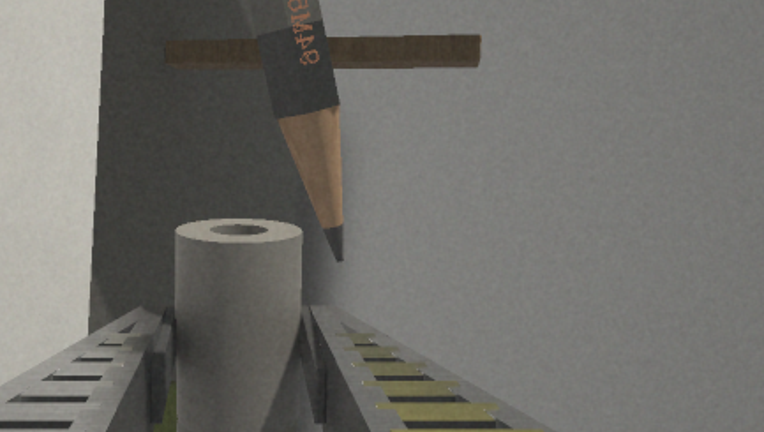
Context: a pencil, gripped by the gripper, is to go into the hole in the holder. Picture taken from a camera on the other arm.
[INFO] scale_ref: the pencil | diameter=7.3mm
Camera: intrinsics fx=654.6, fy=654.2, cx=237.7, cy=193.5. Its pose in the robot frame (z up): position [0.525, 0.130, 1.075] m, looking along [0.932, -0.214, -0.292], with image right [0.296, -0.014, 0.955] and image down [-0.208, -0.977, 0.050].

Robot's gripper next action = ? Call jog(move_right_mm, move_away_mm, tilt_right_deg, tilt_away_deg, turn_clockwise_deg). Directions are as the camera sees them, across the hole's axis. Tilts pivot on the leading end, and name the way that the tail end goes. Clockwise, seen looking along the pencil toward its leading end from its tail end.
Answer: jog(-11.9, 20.5, 13, 4, 0)

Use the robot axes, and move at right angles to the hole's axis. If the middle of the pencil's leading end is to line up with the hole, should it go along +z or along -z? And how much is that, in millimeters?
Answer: -z, 16 mm

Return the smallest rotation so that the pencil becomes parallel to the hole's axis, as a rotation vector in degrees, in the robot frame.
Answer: [12, -1, -7]

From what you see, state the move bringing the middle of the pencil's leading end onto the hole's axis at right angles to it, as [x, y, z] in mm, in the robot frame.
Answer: [17.1, -1.5, -16.2]

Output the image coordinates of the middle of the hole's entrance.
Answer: (238,229)

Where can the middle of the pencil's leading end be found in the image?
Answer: (340,261)

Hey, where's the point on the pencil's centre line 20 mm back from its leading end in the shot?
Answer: (298,68)

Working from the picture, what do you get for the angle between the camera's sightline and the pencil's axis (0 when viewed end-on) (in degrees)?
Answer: 71.6 deg

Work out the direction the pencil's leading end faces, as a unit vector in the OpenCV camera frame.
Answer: [0.23, 0.95, 0.19]

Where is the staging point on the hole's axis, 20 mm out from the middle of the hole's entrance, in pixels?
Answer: (239,79)

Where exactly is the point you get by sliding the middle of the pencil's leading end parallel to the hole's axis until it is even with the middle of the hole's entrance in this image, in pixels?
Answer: (339,269)
